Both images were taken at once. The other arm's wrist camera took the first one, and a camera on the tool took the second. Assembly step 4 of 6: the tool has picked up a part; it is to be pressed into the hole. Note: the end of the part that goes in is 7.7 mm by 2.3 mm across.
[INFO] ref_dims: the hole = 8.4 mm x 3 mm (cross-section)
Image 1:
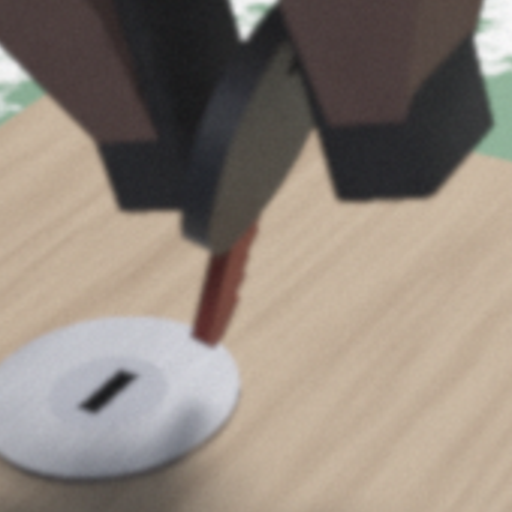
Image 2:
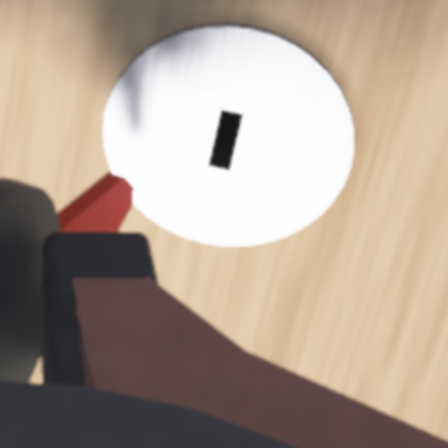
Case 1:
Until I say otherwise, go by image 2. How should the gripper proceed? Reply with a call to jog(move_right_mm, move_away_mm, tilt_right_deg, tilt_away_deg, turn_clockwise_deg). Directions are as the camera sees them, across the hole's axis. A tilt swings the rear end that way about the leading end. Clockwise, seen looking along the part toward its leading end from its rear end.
jog(10.8, -6.2, 20, 2, 7)

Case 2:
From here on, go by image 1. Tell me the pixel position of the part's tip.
[210, 339]

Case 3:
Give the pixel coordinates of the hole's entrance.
[108, 391]

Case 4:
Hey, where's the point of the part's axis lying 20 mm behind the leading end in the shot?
[242, 211]

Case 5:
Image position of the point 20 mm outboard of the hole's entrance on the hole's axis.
[81, 244]

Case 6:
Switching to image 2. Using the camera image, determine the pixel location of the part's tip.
[125, 193]

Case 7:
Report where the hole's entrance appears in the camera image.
[225, 140]

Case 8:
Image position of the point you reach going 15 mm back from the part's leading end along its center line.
[66, 244]

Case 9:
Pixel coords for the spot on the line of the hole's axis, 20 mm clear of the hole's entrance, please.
[217, 227]

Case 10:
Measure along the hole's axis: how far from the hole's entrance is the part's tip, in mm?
6.5 mm

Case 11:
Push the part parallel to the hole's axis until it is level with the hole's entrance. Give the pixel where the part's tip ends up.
[132, 167]

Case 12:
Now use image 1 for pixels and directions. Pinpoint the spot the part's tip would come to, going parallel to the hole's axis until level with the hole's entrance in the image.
[216, 385]

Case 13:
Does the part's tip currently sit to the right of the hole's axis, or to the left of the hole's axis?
right

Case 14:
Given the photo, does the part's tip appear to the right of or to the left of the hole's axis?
right

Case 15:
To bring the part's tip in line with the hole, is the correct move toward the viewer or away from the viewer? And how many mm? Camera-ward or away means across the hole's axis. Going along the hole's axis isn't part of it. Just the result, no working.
2.0 mm away

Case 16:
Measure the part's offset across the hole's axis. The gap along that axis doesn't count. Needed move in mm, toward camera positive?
-2.0 mm
